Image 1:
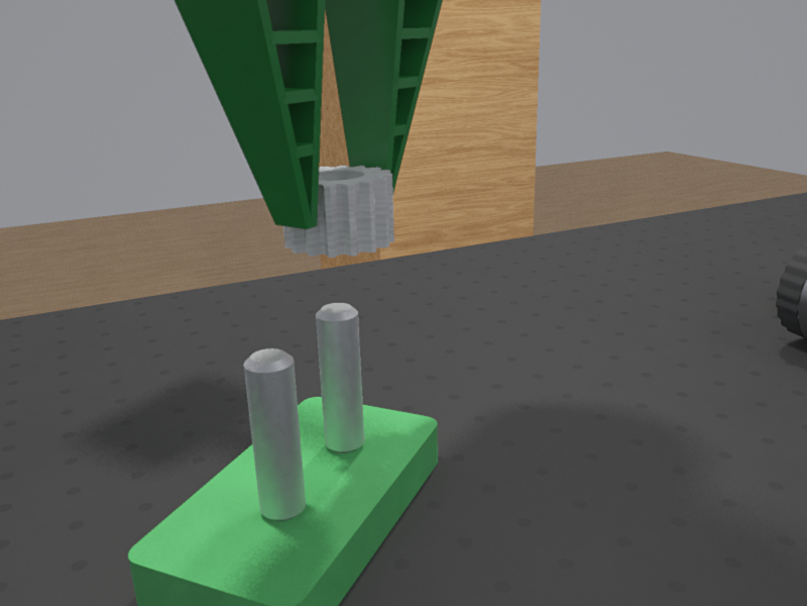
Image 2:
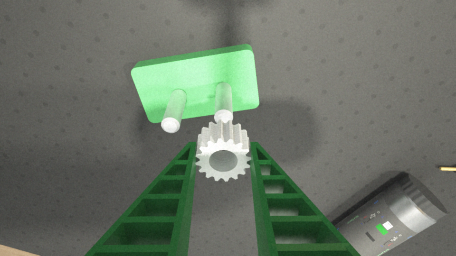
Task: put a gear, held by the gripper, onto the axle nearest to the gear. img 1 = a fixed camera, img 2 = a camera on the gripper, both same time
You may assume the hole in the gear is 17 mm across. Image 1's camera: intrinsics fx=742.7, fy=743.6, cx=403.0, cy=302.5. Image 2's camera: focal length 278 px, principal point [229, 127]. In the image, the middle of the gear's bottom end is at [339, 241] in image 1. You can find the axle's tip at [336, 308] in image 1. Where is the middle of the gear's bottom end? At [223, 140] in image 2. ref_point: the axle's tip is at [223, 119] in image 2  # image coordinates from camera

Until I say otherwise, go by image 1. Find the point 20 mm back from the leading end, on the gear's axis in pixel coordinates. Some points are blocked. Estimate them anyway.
[335, 176]

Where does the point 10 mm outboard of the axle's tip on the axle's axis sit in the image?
[334, 277]

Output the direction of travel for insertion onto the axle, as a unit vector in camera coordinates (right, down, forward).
[0.03, 0.94, 0.34]

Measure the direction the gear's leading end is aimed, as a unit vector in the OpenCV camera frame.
[0.03, 0.94, 0.34]

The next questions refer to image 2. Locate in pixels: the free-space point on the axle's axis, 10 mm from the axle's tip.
[223, 126]

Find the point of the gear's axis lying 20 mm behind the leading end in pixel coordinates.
[223, 160]

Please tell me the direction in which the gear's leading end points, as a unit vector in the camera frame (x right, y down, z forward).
[-0.02, -0.55, 0.83]

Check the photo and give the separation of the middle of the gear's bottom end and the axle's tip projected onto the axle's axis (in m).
0.0220 m

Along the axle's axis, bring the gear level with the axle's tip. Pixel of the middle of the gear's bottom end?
[223, 122]

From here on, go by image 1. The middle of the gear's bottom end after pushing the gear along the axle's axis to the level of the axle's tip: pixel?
[343, 309]

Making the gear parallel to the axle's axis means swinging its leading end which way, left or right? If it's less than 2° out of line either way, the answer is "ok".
ok

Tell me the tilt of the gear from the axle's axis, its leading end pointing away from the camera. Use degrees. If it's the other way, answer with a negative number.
0.0

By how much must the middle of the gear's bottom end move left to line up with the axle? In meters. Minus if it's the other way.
0.0022

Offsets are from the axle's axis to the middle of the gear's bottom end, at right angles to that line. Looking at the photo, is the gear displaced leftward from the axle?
No

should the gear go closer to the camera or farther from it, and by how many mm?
farther from the camera, 2.0 mm

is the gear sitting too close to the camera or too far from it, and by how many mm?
too close to the camera, 2.0 mm
